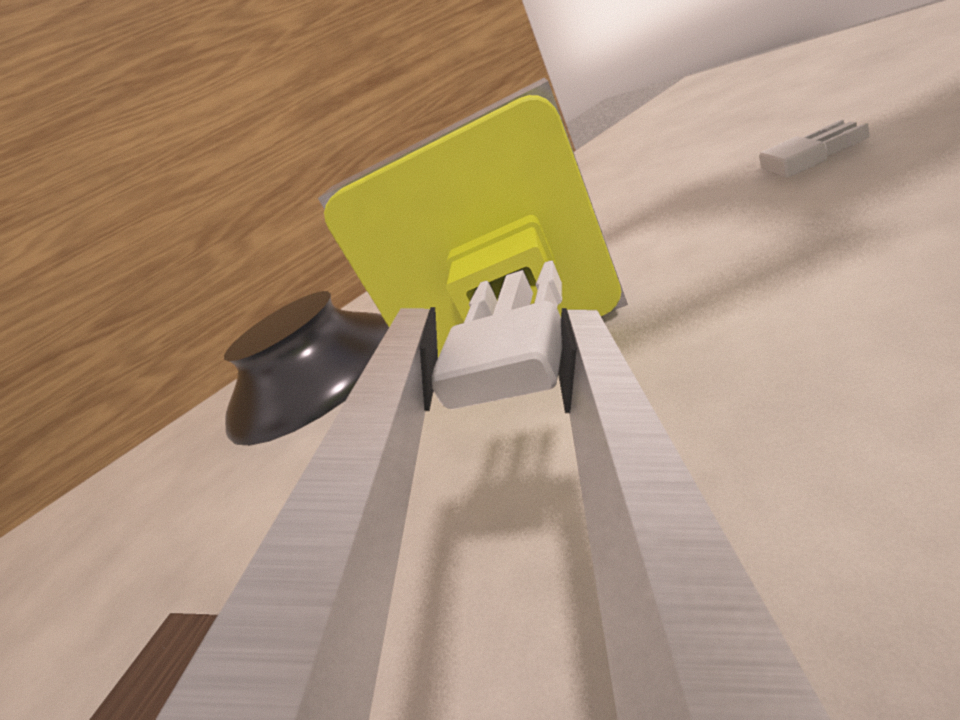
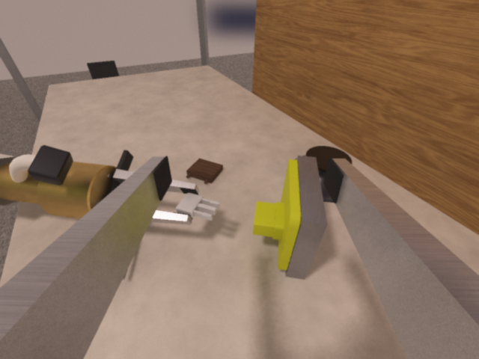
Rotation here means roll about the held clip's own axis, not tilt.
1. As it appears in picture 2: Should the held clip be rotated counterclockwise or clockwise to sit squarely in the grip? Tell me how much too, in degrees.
counterclockwise, 25°

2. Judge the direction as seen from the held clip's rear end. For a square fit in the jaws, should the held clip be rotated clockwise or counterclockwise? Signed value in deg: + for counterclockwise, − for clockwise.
-25
